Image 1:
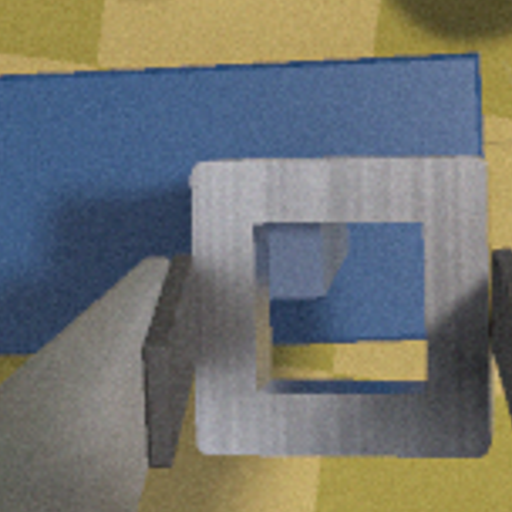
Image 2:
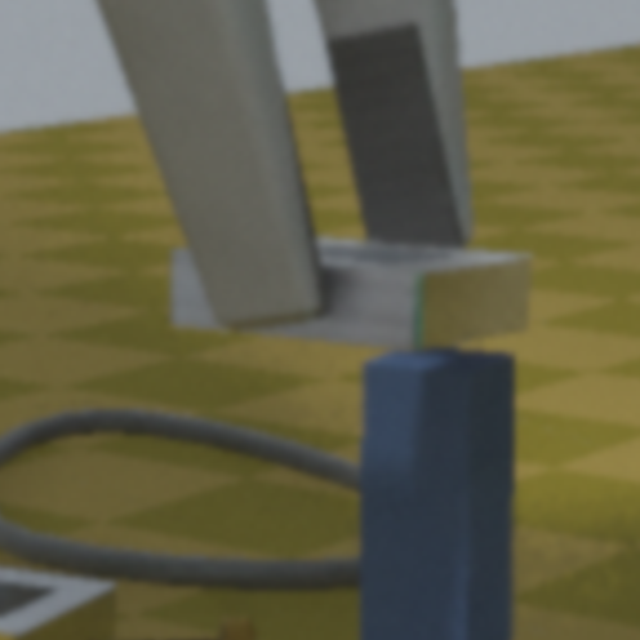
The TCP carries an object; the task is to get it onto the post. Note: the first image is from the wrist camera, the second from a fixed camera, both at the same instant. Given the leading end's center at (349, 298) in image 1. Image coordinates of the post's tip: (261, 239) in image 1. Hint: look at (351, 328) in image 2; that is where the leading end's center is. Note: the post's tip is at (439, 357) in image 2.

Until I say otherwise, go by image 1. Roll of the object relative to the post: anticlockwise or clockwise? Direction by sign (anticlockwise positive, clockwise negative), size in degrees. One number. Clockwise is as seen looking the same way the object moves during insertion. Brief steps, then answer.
Across its leading end, its midline runs from (347, 157) to (352, 439)
Matched to the post, that would run from (343, 157) to (356, 439)
So it's rolled about 1° clockwise
Final answer: -1

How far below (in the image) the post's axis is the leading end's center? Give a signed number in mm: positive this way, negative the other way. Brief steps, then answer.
Leading end at (349, 298), post at (261, 239)
Gap along the axis ≈ 4.7 mm
Pushed straight on, it lands at (351, 293)
Its miss has a component of 53.6 px toward the bottom of the picture
Scale that way ≈ 8.52 px/mm
Offset = 53.6 / 8.52 = 6.3 mm
Final answer: +6.3

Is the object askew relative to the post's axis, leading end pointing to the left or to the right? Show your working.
Leading end at (349, 298)
10 mm back along its center line: (337, 309)
If it were straight, that would be at (345, 309)
The difference has a component of 7.8 px to the left
At about 9.3 px/mm, that's 7.8 / 9.3 = 0.8 mm
Its tail end leans asin(0.8 / 10) = 5° that way, so its leading end points to the right
Final answer: Right

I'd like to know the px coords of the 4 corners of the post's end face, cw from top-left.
(199, 182), (318, 177), (323, 297), (204, 301)

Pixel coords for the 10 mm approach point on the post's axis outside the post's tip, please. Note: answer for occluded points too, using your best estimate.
(251, 246)

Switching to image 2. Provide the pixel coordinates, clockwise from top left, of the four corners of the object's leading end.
(163, 326), (295, 306), (532, 329), (415, 353)

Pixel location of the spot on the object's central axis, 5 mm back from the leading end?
(353, 286)

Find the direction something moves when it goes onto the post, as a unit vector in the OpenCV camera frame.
[-0.01, 0.99, 0.17]

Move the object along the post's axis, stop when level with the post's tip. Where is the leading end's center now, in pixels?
(351, 368)

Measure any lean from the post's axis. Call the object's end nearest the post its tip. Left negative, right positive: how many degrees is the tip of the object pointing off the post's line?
-2°

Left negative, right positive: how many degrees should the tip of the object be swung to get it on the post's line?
2°

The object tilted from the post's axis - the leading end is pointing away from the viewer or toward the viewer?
Toward

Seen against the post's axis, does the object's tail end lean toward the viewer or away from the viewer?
Away
